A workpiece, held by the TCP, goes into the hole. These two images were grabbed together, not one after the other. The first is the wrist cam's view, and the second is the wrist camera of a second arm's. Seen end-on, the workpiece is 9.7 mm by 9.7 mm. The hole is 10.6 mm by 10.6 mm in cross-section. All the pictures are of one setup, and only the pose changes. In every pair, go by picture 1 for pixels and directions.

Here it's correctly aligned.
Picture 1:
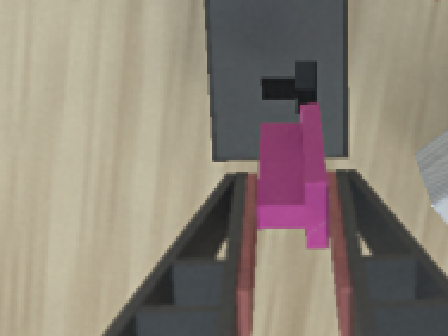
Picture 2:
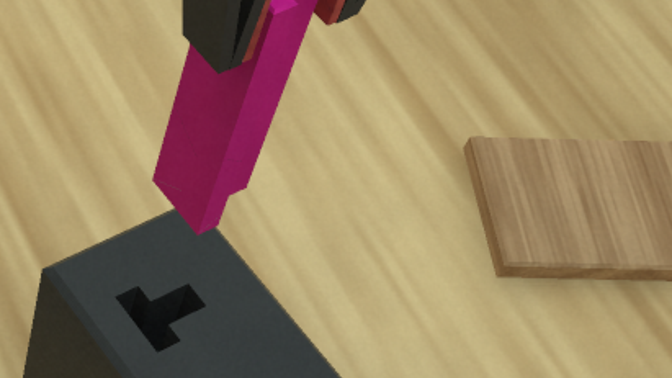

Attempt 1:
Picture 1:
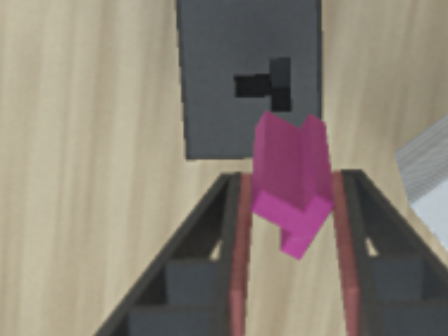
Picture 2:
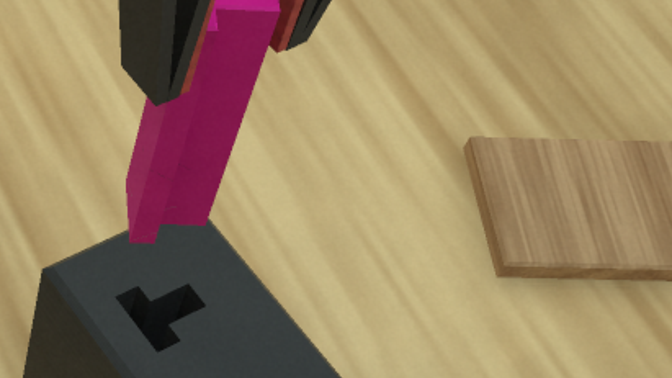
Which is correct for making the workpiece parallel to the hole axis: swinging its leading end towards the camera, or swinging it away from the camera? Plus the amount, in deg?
0.0°

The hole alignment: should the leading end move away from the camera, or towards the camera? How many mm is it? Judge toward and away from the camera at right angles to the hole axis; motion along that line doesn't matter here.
1.4 mm towards
